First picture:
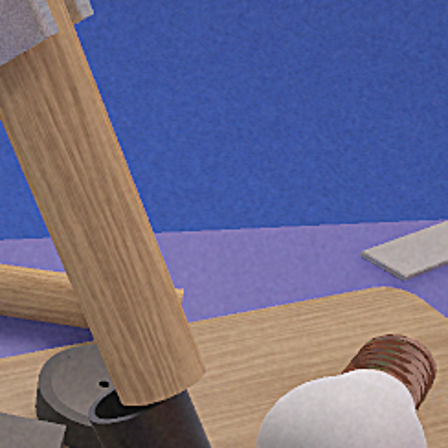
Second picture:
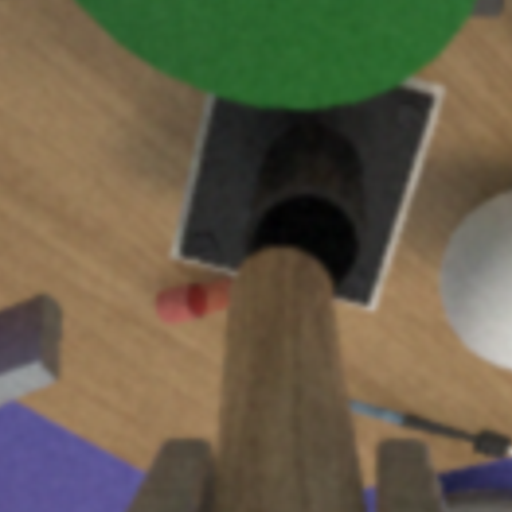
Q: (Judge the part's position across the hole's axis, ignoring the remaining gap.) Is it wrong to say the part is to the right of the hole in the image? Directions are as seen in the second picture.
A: Yes
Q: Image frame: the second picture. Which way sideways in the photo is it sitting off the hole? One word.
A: left
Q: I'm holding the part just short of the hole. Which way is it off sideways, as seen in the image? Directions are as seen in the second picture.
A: Left.
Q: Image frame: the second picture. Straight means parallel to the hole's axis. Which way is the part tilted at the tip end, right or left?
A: Left
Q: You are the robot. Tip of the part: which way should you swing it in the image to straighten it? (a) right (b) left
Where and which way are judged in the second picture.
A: a
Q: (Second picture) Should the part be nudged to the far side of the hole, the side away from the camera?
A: No
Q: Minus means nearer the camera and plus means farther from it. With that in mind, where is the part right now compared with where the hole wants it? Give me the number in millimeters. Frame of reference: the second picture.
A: +10.2 mm
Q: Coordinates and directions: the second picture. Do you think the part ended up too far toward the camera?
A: No
